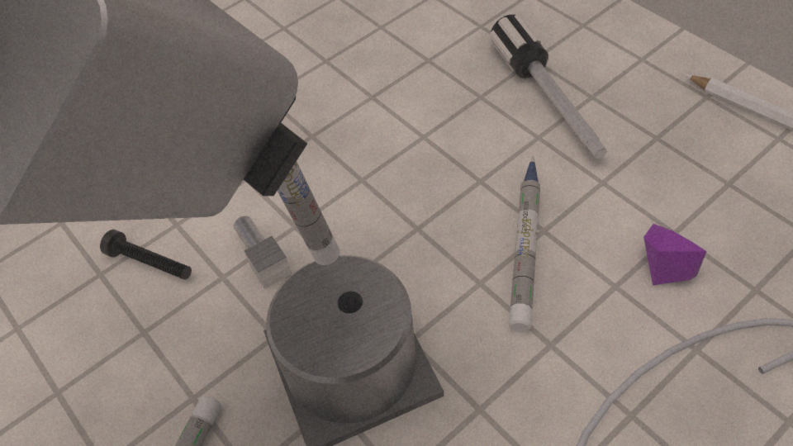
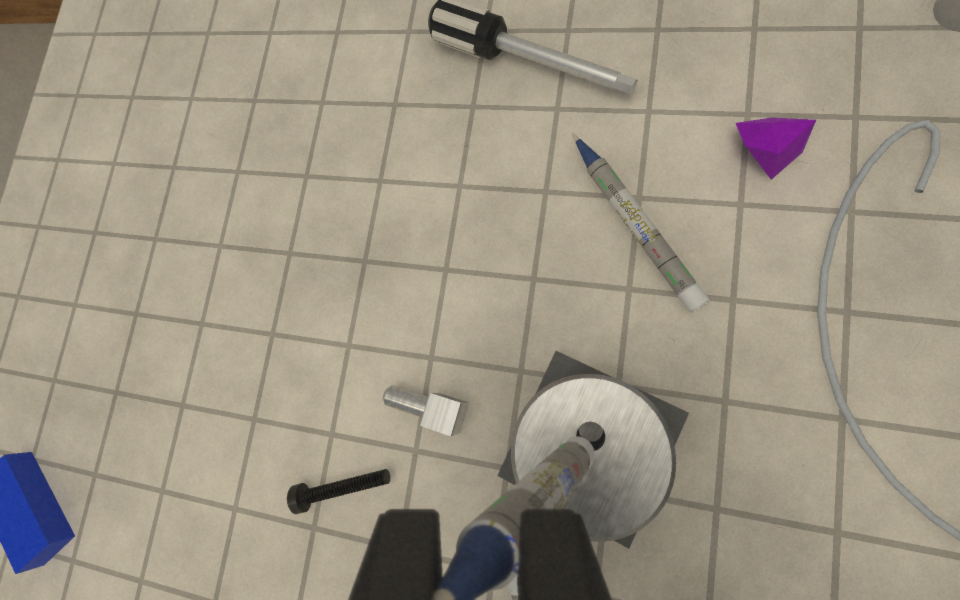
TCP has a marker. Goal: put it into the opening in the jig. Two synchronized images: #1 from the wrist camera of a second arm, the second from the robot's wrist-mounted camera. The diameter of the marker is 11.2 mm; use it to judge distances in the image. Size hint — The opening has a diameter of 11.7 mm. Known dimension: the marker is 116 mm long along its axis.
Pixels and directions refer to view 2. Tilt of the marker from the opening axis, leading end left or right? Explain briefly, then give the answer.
Leading end at [578, 453]
50 mm back along its center line: [544, 490]
If it were straight, that would be at [573, 475]
The difference has a component of 29.4 px left
At about 4.15 px/mm, that's 29.4 / 4.15 = 7.1 mm
Its back end leans asin(7.1 / 50) = 8° that way, so its leading end points right
So: Right
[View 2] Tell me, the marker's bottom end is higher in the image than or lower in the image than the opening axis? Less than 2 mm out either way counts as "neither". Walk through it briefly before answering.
Leading end at [578, 453], opening at [590, 436]
Gap along the axis ≈ 37.3 mm
Pushed straight in, it lands at [580, 443]
Its miss has a component of 6.9 px down in the image
Scale that way ≈ 2.55 px/mm
Offset = 6.9 / 2.55 = 2.7 mm
So: Lower
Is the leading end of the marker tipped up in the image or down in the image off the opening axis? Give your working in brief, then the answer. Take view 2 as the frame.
Leading end at [578, 453]
50 mm back along its center line: [544, 490]
If it were straight, that would be at [573, 475]
The difference has a component of 16.4 px down in the image
At about 4.31 px/mm, that's 16.4 / 4.31 = 3.8 mm
Its back end leans asin(3.8 / 50) = 4° that way, so its leading end points up in the image
So: Up
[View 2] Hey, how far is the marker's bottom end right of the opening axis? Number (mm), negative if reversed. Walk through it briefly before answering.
Leading end at [578, 453], opening at [590, 436]
Gap along the axis ≈ 37.3 mm
Pushed straight in, it lands at [580, 443]
Its miss has a component of 10.6 px left
Scale that way ≈ 2.51 px/mm
Offset = 10.6 / 2.51 = 4.2 mm
So: -4.2
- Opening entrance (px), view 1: [350, 302]
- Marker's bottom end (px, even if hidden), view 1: [327, 255]
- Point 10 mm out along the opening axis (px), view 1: [347, 290]
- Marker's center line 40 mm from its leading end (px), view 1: [295, 193]
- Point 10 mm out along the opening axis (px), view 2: [590, 438]
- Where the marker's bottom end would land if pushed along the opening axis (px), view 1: [339, 301]
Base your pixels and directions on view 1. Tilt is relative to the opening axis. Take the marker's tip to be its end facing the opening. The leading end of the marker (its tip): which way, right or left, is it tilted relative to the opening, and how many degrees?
Right, 8°
